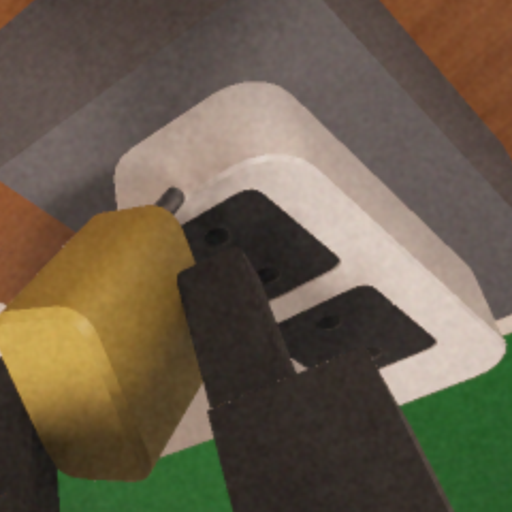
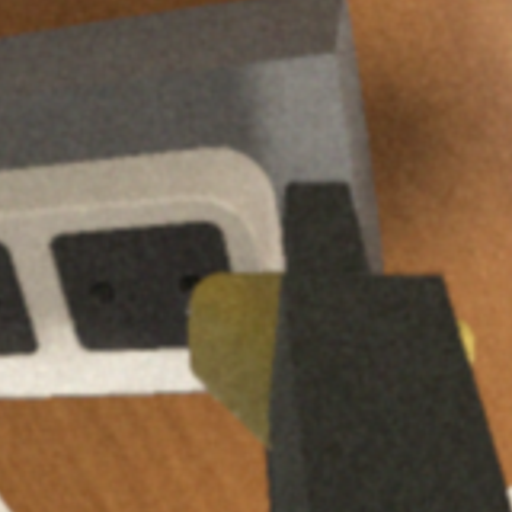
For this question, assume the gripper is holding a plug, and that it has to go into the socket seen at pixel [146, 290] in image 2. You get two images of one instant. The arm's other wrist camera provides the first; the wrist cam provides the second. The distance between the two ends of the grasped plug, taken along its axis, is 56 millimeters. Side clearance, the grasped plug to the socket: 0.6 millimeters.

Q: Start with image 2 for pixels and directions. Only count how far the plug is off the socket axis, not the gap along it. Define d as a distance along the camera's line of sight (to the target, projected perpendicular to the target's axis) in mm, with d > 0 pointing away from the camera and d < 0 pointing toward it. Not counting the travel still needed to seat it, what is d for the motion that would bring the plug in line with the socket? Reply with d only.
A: 9.5
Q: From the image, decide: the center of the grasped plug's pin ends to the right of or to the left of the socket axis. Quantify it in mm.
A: Right, 17.2 mm
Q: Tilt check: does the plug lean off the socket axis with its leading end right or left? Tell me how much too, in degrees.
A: Left, 23 degrees
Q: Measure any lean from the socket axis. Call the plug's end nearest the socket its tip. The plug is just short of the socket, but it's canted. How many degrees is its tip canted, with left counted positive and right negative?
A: +23°
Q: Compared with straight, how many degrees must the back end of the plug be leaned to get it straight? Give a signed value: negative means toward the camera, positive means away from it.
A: +26°
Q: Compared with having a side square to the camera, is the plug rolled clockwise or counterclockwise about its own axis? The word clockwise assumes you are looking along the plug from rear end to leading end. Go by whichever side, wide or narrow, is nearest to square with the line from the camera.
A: Counterclockwise
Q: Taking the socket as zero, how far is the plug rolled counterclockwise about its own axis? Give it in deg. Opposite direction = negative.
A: -14
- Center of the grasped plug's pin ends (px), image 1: (191,236)
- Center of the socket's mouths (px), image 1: (243,257)
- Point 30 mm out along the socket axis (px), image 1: (270,375)
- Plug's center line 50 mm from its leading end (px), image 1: (83,379)
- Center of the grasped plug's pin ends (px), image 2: (236,297)
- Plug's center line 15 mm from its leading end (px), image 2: (267,318)
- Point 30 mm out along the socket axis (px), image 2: (108,378)
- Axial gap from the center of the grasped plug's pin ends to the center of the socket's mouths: 5.6 mm
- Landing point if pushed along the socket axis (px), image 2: (241,282)
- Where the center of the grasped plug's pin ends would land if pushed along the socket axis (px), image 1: (187,216)
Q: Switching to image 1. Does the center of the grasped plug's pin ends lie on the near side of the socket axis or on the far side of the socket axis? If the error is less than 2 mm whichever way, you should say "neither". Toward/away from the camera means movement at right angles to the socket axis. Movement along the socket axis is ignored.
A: Near side
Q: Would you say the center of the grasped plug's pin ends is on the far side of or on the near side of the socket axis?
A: Near side
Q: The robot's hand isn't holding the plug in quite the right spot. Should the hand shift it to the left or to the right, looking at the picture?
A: It should shift it to the right.
